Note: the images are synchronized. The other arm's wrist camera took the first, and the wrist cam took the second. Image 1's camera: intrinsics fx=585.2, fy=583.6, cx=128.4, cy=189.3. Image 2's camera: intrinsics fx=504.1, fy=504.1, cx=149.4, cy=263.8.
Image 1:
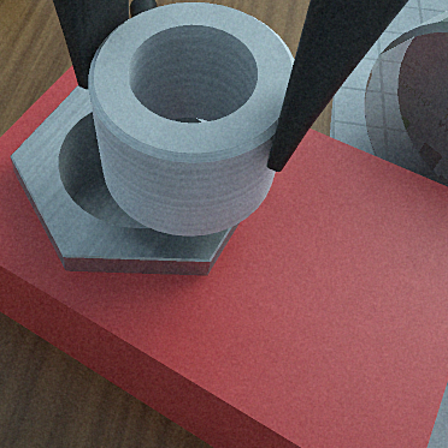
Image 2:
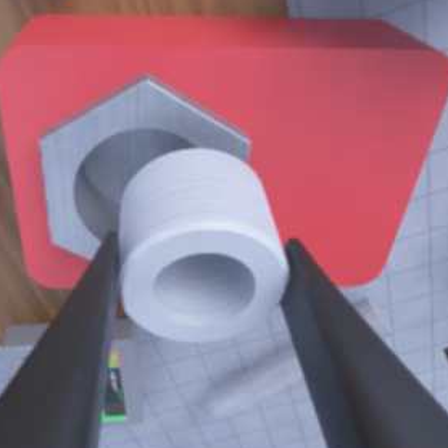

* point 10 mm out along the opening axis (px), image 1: [140, 131]
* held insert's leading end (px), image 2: [192, 212]
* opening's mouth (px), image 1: [140, 158]
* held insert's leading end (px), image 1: [187, 159]
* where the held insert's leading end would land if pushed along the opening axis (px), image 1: [184, 181]
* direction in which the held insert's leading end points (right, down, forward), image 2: [-0.02, -0.68, 0.73]
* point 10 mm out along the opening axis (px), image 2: [145, 215]

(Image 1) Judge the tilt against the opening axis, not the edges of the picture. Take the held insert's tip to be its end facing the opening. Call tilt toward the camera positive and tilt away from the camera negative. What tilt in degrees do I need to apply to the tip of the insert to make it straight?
+5.1°

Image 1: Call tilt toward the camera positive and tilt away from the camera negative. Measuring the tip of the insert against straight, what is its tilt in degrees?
-5.1°
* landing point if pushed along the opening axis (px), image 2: [189, 197]
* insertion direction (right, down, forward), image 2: [-0.03, -0.60, 0.80]
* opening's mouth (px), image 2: [144, 196]

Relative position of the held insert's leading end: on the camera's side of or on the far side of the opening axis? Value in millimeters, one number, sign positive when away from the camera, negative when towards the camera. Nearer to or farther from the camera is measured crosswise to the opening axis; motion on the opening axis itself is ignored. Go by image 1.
-5.7

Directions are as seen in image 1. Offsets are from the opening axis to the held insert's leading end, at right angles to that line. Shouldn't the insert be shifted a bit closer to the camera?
No

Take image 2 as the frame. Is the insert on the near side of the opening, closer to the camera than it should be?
No

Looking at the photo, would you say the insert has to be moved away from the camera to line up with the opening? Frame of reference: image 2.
No

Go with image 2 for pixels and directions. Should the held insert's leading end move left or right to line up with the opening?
left

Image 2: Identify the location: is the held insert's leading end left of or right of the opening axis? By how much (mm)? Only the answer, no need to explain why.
right, 12.2 mm
